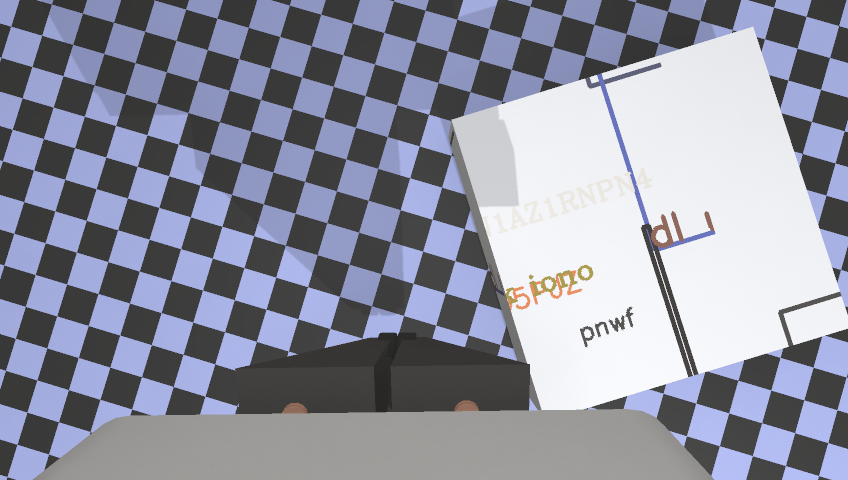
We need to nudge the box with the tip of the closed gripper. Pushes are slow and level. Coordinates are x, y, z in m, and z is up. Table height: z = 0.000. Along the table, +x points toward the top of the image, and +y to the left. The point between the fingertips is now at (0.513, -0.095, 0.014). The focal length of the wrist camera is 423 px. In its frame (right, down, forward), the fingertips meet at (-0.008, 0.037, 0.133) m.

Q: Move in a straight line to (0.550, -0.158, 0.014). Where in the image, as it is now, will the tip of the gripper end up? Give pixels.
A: (600, 240)

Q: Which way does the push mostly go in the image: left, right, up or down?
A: right

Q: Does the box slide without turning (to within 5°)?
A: Yes

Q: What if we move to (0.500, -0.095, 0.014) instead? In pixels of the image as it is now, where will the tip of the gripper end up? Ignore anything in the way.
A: (398, 399)

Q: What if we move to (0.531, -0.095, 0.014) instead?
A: (398, 299)

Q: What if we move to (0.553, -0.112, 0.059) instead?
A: (463, 222)

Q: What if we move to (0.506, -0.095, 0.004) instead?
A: (399, 371)
